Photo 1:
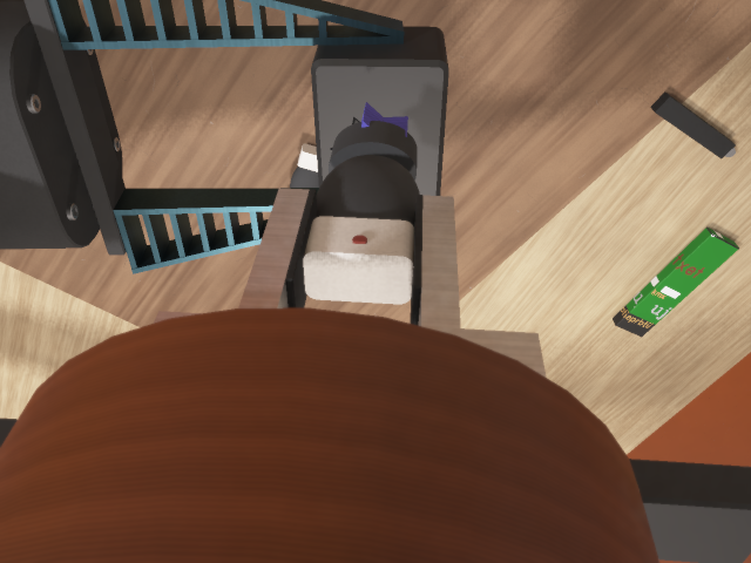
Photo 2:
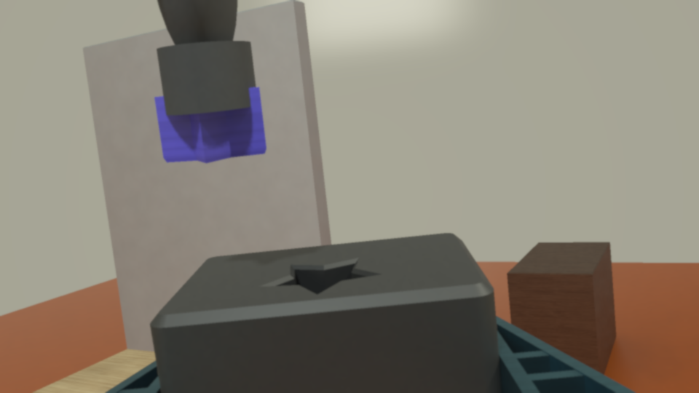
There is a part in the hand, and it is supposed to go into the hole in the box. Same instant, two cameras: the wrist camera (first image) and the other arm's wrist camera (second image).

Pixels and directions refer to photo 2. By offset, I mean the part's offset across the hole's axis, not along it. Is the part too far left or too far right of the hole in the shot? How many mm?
Left, 14.4 mm
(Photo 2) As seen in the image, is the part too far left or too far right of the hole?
Too far left
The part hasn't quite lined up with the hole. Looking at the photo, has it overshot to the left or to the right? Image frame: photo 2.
It has overshot to the left.
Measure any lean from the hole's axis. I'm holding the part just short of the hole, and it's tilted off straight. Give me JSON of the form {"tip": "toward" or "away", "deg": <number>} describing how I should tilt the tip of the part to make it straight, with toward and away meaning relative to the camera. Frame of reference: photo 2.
{"tip": "toward", "deg": 2}
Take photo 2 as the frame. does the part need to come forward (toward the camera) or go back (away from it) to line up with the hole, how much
forward, 6.5 mm
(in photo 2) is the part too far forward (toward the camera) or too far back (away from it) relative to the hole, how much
too far back, 6.5 mm
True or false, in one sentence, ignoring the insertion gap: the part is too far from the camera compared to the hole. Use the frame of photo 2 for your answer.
True, it is too far from the camera.
